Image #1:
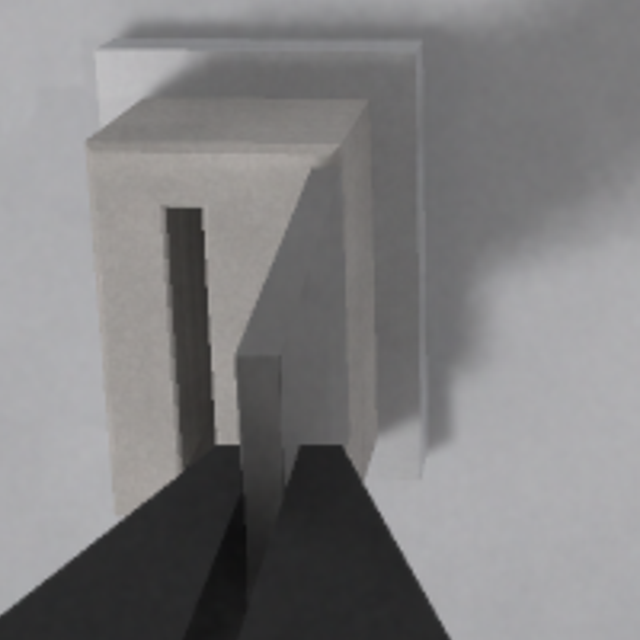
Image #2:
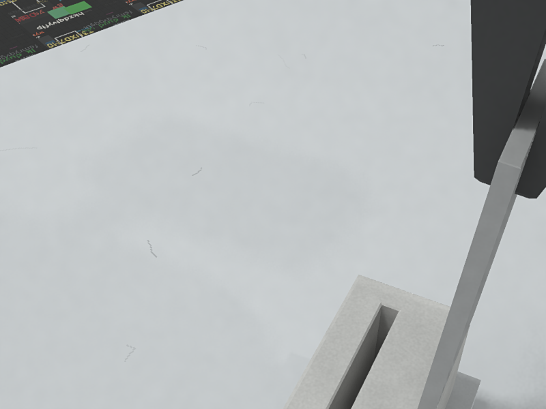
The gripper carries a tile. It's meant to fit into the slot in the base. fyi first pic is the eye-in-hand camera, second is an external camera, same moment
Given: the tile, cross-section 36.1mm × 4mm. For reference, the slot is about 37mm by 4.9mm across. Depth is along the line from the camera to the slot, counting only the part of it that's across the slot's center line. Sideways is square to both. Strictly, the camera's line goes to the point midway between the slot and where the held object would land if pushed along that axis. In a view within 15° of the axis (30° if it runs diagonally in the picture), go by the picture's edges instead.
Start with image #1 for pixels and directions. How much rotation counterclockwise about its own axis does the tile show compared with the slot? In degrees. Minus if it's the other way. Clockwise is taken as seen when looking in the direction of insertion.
0
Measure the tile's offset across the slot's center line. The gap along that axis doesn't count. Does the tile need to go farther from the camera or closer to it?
Farther from the camera, by 15.3 mm.
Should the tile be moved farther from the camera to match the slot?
Yes
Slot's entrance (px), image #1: [191, 345]
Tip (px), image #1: [331, 304]
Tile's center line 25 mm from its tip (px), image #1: [315, 362]
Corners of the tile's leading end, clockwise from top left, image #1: [311, 167], [342, 167], [350, 434], [320, 434]
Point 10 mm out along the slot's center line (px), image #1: [176, 367]
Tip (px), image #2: [446, 362]
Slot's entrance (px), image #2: [365, 356]
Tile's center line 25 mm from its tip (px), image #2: [468, 299]
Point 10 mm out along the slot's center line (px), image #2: [369, 331]
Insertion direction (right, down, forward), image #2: [0.00, 0.74, 0.68]
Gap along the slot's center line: 0.0014 m
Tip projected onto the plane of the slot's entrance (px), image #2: [445, 365]
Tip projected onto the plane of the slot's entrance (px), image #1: [332, 301]
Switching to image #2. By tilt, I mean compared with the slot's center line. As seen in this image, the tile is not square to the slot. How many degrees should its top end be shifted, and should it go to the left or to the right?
3 degrees, to the left
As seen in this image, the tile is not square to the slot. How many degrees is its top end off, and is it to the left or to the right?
3 degrees, to the right
